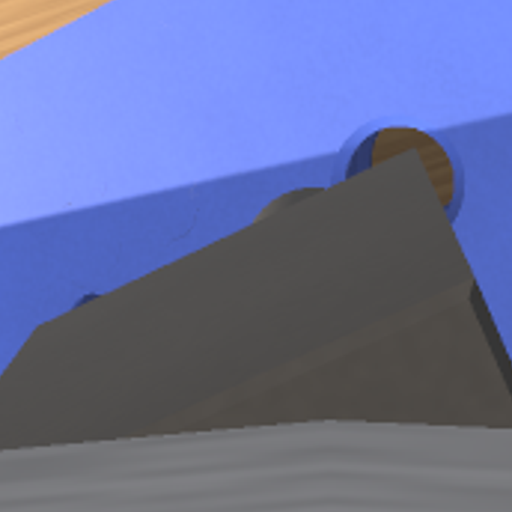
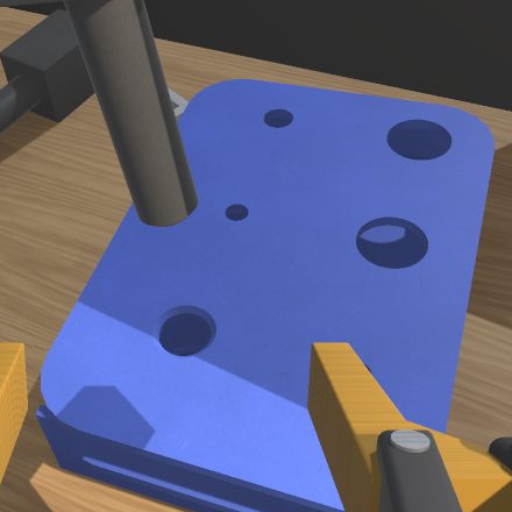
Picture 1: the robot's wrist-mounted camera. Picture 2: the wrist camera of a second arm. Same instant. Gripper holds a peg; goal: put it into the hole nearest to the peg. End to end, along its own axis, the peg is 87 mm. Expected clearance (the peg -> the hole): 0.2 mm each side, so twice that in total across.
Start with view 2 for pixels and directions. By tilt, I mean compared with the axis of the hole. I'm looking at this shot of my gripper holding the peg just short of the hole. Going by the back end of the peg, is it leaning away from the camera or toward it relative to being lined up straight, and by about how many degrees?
Away from the camera, 9°
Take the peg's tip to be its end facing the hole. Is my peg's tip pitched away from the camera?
No.
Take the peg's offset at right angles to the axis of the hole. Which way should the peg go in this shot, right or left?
It should go left.
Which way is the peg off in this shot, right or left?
It's off to the right.
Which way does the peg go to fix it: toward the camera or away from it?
Away from the camera, 1 mm.
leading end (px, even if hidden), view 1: (313, 255)
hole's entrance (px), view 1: (397, 184)
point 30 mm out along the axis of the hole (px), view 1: (352, 229)
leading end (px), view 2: (169, 211)
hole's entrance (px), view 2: (184, 330)
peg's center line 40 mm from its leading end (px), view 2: (113, 32)
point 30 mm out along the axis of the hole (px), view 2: (171, 251)
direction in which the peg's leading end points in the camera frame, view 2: [0.25, 0.73, 0.64]
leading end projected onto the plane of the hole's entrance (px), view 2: (187, 333)
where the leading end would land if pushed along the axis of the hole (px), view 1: (387, 184)
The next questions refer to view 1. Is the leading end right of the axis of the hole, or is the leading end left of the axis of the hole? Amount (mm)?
left, 1 mm
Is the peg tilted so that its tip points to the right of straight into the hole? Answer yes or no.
no
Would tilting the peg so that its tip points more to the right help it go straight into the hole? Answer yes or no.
yes
